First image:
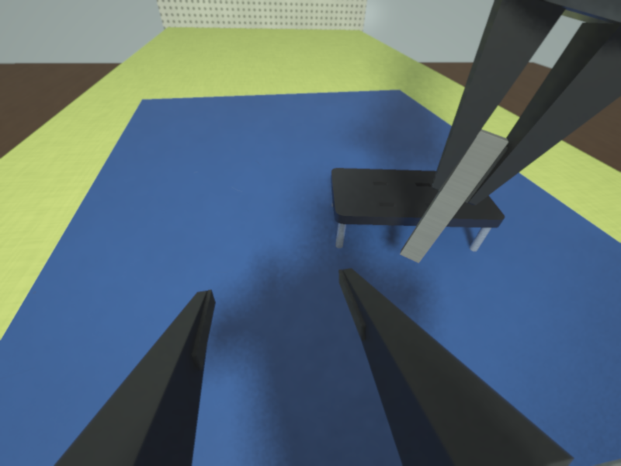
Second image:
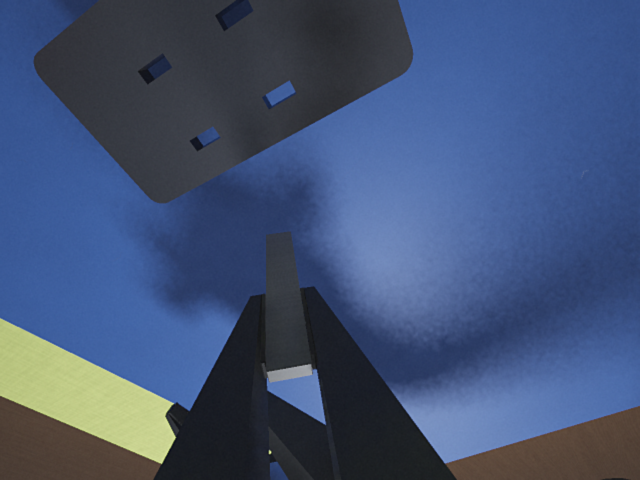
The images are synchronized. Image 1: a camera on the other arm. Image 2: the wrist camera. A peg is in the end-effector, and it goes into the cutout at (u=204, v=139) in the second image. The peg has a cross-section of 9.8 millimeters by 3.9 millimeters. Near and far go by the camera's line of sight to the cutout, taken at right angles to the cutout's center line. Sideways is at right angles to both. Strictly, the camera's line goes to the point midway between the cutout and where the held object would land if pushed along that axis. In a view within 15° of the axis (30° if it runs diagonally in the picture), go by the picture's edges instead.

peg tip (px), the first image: (409, 256)
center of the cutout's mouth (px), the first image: (387, 204)
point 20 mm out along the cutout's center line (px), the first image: (395, 176)
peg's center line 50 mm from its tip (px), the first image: (469, 170)
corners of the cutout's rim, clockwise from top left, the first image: (378, 202), (394, 202), (396, 206), (379, 206)
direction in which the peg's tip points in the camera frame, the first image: [-0.22, 0.71, 0.67]
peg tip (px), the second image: (279, 237)
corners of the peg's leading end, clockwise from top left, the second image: (266, 234), (290, 231), (291, 239), (267, 242)
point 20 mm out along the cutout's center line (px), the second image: (181, 159)
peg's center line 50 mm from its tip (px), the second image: (286, 326)
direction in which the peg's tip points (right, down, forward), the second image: [-0.15, -0.47, 0.87]
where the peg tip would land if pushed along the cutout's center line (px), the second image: (279, 235)
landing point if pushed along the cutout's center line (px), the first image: (409, 257)
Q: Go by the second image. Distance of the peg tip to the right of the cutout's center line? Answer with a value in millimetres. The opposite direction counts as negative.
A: 38.5
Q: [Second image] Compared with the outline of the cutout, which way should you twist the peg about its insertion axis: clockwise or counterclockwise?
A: Twist it counterclockwise.
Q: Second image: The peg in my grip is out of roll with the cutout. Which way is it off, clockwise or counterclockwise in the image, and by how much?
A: Clockwise, by 24°.
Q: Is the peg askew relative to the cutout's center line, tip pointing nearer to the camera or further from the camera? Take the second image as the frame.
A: further
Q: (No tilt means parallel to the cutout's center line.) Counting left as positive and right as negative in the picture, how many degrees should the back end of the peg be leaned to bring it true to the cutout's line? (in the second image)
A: 5°
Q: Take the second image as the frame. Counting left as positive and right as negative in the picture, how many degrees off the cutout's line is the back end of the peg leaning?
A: -5°
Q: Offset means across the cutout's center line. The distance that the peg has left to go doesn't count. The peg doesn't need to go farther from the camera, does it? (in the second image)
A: No, it doesn't.
